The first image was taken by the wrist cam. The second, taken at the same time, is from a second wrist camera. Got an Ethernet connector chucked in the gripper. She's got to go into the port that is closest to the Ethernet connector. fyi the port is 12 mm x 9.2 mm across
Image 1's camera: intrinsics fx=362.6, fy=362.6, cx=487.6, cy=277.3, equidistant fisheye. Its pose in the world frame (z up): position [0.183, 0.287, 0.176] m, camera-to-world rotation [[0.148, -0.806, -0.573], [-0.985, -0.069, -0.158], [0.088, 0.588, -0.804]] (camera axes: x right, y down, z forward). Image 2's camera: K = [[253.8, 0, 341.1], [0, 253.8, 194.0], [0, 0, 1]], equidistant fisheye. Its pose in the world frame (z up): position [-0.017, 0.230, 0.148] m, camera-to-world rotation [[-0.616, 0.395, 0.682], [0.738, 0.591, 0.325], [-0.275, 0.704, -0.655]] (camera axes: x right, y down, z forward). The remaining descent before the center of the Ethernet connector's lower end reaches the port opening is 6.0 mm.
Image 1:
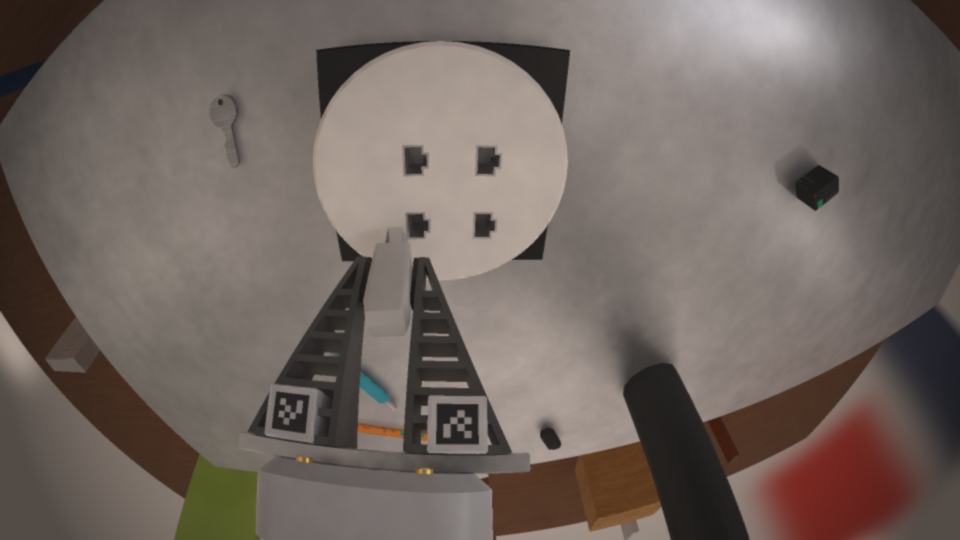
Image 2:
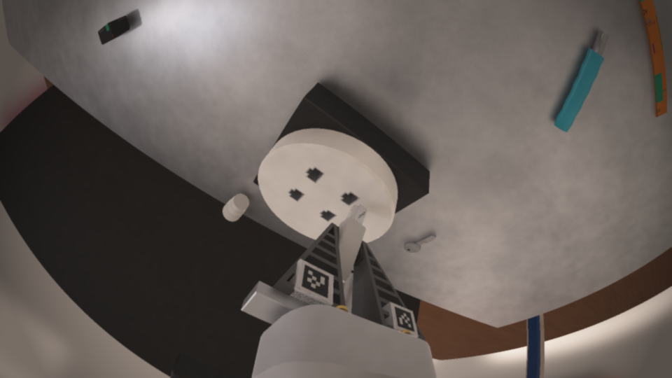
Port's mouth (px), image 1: [415, 226]
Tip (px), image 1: [396, 238]
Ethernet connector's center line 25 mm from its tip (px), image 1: [392, 269]
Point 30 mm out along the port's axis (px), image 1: [409, 262]
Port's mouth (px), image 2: [349, 199]
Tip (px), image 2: [359, 209]
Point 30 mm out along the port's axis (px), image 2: [337, 232]
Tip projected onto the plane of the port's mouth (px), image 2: [361, 203]
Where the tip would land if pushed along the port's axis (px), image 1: [398, 231]
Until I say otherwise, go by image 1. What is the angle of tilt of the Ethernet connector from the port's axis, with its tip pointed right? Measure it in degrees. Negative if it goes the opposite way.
-2.8
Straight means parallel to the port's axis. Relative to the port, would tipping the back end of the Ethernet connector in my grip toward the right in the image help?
No
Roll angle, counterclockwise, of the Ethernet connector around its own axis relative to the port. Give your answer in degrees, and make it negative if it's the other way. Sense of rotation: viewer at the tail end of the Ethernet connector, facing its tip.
0.5
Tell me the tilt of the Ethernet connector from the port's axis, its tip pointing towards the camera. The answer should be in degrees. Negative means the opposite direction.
-1.1
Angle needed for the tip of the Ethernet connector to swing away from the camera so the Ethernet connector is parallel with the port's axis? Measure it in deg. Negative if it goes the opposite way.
-1.1
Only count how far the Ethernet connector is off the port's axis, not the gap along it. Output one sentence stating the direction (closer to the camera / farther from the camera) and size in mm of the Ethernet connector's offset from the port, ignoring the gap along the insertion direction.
The Ethernet connector is 4.8 mm farther from the camera.
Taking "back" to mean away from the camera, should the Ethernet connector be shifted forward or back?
forward
